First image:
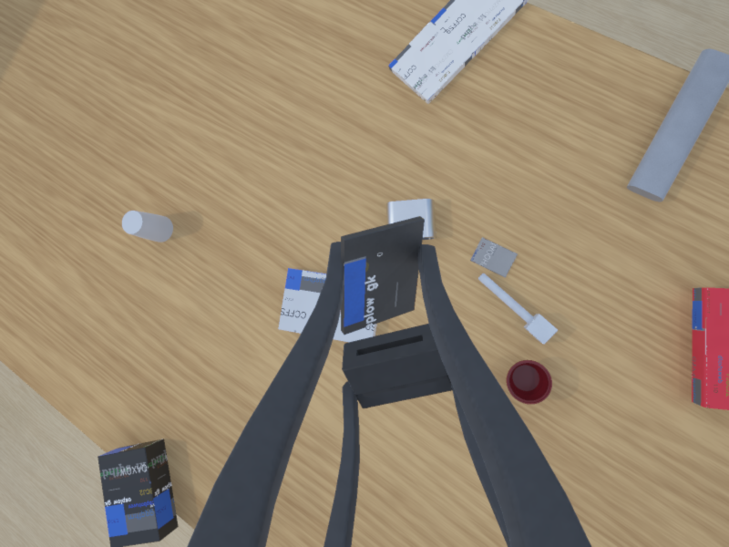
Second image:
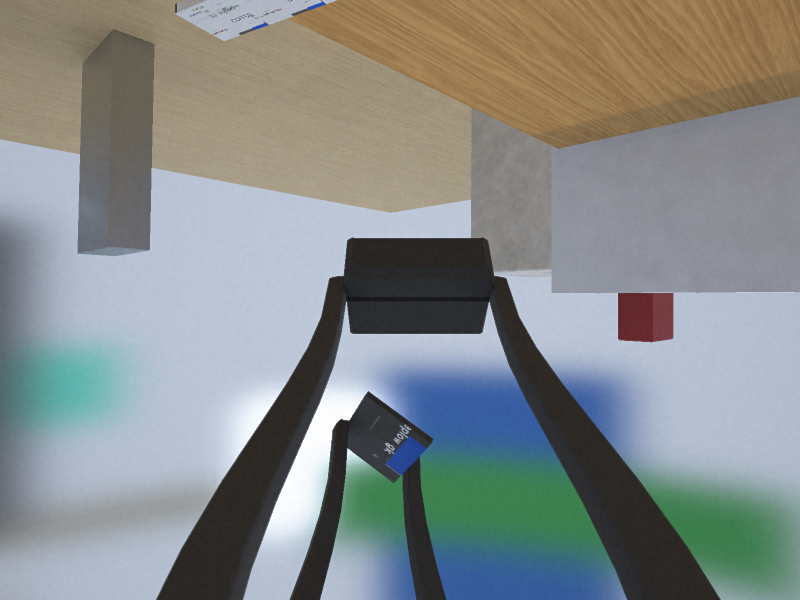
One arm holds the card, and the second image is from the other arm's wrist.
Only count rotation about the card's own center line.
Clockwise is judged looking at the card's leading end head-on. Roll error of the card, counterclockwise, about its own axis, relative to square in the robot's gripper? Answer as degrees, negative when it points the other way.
-29.8
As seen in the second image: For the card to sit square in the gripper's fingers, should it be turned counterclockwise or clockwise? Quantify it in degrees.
Counterclockwise, 29.8 deg
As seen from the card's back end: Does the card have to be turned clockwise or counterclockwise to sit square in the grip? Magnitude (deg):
Clockwise, 29.8 deg
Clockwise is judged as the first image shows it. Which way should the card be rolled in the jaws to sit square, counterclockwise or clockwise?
Clockwise
